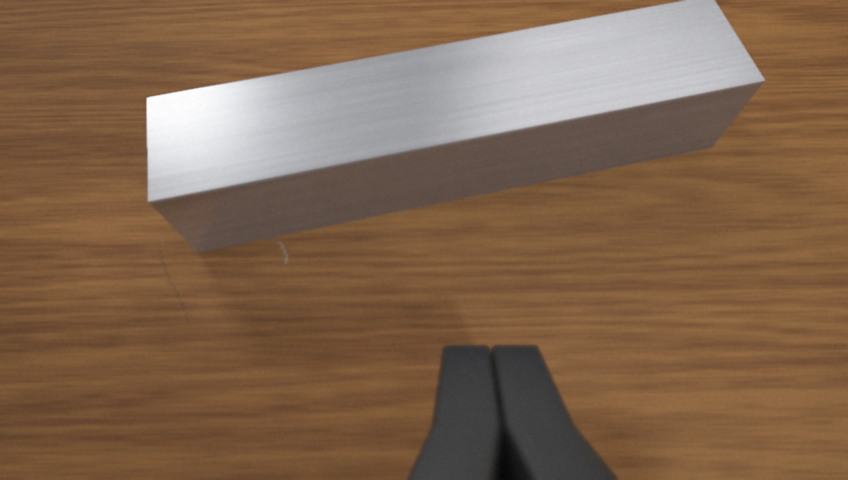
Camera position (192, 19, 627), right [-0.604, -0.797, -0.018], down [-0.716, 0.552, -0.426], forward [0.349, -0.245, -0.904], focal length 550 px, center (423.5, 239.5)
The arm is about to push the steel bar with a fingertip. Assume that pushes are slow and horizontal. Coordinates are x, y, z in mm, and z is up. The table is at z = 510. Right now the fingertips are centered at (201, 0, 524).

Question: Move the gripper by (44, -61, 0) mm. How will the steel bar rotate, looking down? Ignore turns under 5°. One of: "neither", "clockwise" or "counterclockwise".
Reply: counterclockwise

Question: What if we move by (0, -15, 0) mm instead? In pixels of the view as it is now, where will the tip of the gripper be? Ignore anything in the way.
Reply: (549, 340)
